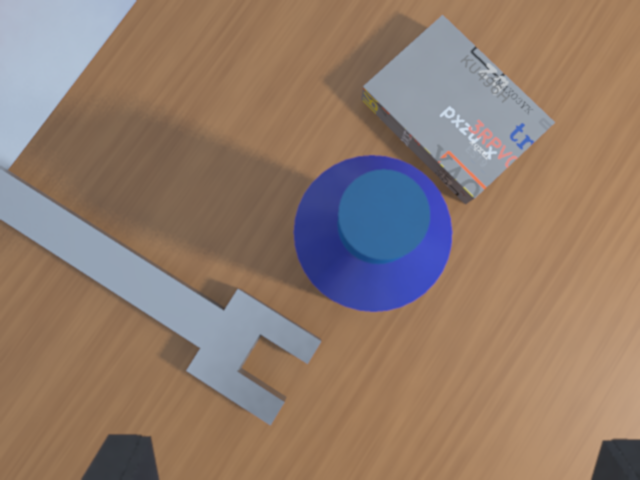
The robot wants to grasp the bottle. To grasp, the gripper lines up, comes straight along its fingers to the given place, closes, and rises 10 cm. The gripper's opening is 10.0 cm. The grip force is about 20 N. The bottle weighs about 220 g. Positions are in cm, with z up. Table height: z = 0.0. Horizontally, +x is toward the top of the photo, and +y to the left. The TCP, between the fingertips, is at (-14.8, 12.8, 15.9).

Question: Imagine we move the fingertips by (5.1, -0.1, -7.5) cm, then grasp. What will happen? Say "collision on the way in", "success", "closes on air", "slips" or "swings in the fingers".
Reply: success

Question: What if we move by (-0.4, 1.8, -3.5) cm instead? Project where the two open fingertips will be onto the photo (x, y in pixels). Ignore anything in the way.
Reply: (139, 438) and (469, 441)

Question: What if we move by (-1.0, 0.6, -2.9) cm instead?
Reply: (170, 464) and (516, 468)

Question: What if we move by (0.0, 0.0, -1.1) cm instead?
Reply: (172, 448) and (569, 452)

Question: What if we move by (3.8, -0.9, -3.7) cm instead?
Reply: (232, 298) and (549, 299)
